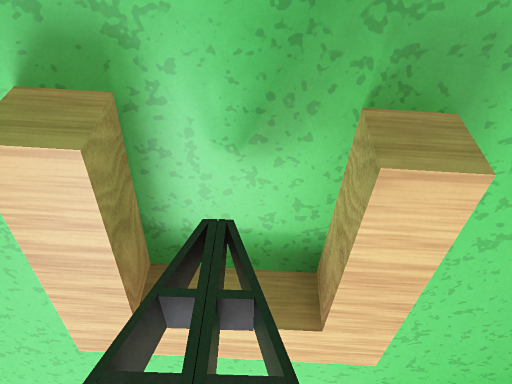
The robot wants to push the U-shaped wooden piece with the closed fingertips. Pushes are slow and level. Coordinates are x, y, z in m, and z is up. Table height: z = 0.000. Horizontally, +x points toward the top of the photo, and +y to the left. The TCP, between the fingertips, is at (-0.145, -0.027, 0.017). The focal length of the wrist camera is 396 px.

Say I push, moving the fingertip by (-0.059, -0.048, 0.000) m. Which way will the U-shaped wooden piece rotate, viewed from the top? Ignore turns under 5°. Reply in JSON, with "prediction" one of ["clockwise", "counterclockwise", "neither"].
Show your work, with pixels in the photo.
The push goes from (218, 229) to (367, 343).
In the photo, it goes mostly right.
The center of mass is at (232, 271). Projected to the push's height, it's at (230, 288).
The push's line passes above the center of mass.
Pushing right, above the center of mass, turns it clockwise.
Answer: {"prediction": "clockwise"}

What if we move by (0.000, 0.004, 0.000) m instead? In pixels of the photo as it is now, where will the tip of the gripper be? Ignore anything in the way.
(201, 230)
